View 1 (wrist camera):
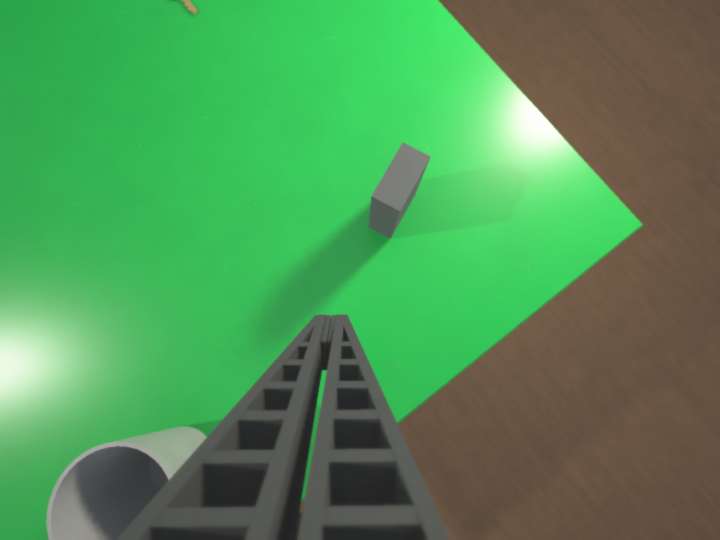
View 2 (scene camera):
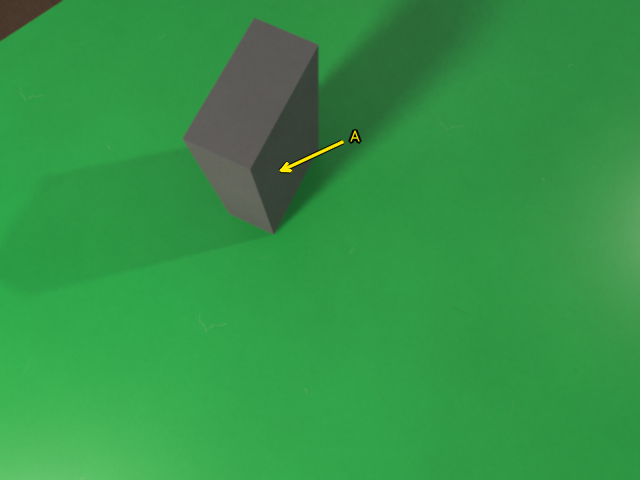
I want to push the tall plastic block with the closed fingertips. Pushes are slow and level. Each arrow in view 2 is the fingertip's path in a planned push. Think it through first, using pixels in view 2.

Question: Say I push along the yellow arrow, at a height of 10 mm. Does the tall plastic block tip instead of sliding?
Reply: Center of mass: (265, 144)
Path: (342, 142) to (281, 170)
The push is 10 mm up, and the edge of the base is 16 mm past the center of mass.
Tipping takes table friction over about 1.6, and most tables have less.
Answer: No
